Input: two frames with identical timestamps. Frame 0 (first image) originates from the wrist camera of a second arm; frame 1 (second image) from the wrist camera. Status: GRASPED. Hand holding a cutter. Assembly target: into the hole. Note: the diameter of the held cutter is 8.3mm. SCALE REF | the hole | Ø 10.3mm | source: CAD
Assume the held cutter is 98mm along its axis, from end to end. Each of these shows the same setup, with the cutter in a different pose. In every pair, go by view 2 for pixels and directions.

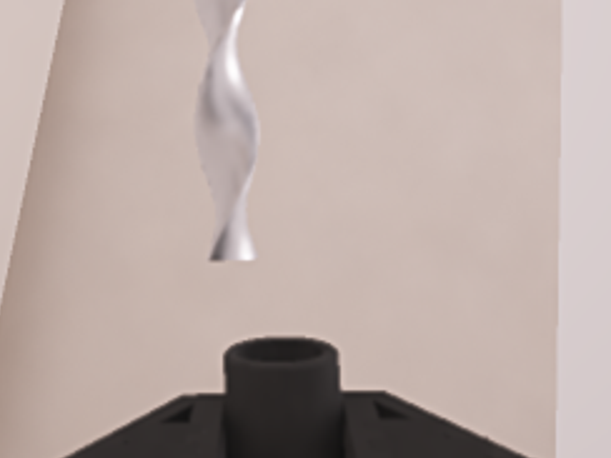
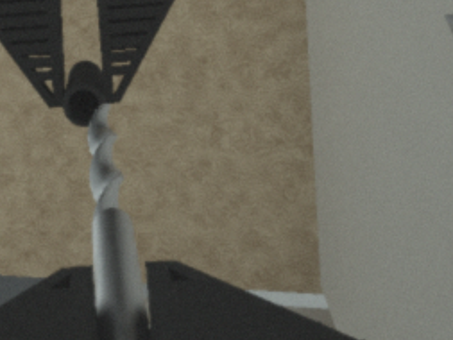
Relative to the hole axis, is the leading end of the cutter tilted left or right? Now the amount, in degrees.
Left, 2 degrees

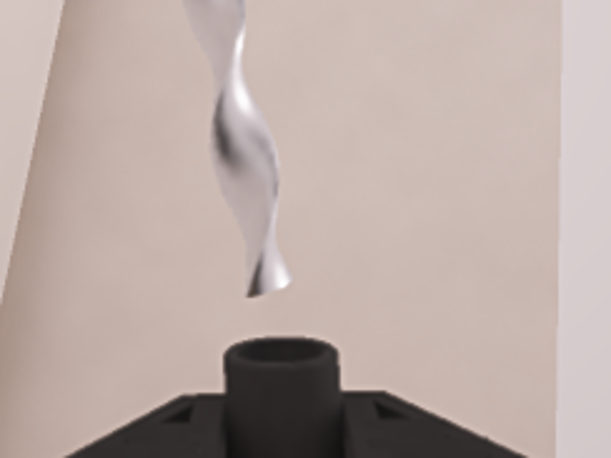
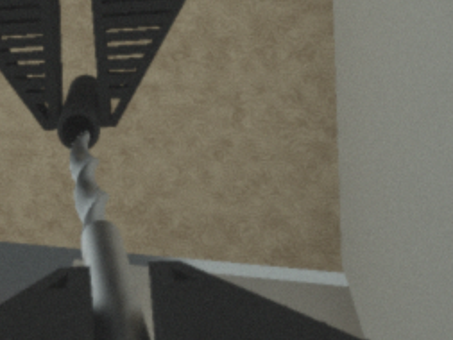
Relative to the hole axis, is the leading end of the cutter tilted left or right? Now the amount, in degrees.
Left, 8 degrees

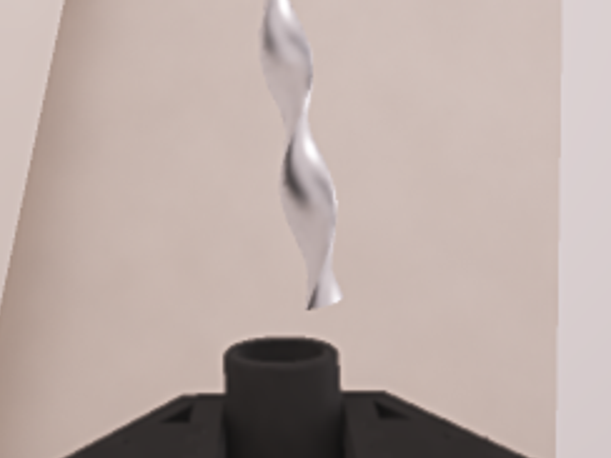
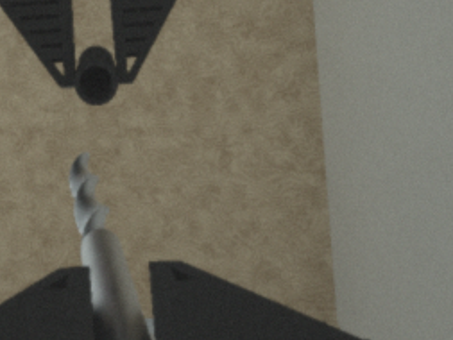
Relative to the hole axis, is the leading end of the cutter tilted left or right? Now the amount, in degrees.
Left, 6 degrees

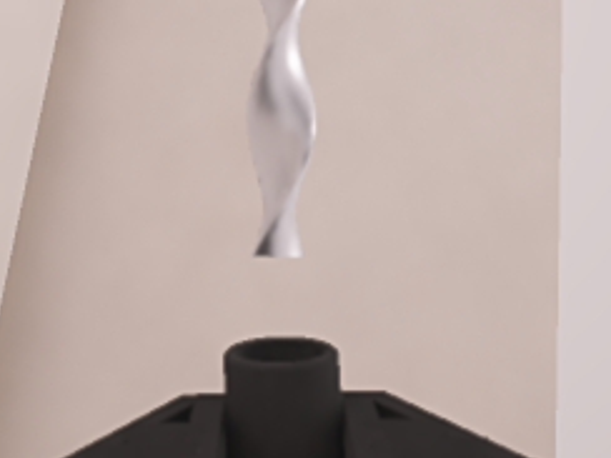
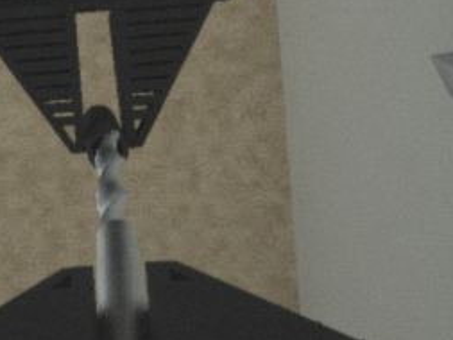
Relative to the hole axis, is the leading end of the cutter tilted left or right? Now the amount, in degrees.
Right, 5 degrees

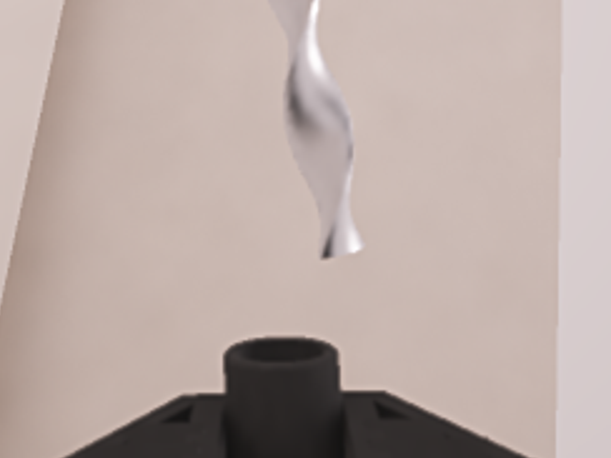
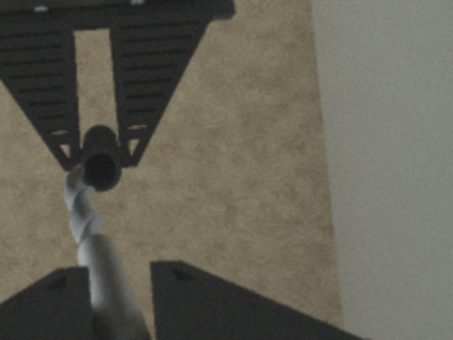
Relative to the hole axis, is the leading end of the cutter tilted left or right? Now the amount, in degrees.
Left, 7 degrees

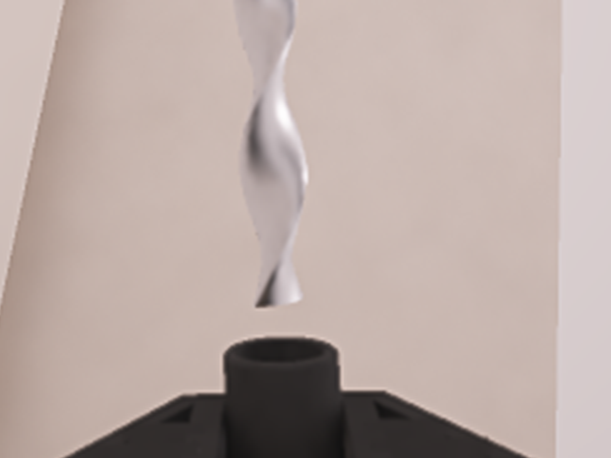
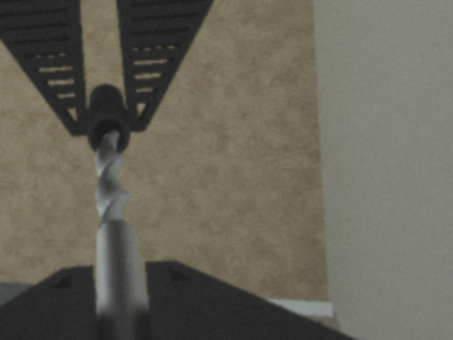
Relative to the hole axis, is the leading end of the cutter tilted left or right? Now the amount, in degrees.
0 degrees
